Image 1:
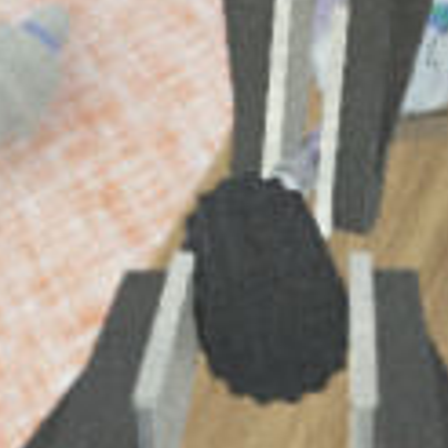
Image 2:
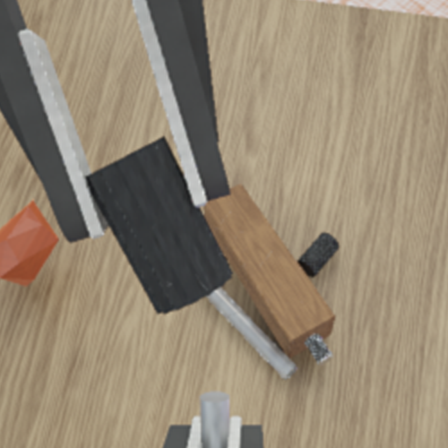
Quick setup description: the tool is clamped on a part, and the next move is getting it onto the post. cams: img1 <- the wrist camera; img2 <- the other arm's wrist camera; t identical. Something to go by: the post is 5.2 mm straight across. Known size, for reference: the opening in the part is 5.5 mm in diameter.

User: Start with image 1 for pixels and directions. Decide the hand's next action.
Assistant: Tilt the part's rear end 25.7 degrees left, pivoting on its leading end. Shift the part 3.0 mm left and 1.9 mm down in the image. Then guide it straight on.

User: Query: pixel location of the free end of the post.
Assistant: (279, 193)

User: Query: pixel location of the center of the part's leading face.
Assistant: (249, 236)

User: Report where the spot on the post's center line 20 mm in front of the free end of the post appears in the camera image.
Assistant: (218, 254)

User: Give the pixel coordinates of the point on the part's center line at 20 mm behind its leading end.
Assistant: (273, 318)

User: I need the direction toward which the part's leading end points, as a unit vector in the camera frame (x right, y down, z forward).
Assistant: [-0.15, -0.31, 0.94]

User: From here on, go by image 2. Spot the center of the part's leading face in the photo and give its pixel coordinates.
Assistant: (194, 293)

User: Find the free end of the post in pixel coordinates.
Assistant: (214, 396)

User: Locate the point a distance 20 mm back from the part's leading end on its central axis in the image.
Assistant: (134, 178)

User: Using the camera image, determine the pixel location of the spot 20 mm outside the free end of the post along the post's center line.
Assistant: (212, 284)

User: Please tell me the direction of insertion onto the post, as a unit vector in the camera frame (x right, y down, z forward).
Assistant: [0.00, 0.94, 0.35]

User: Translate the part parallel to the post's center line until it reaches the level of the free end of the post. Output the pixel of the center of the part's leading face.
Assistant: (197, 401)

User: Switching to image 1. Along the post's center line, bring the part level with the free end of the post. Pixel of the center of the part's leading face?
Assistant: (304, 180)

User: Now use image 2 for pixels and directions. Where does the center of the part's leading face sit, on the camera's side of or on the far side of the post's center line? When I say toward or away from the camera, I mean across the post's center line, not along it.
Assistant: camera's side

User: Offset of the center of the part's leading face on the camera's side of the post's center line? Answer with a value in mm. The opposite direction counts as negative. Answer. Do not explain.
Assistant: 1.9
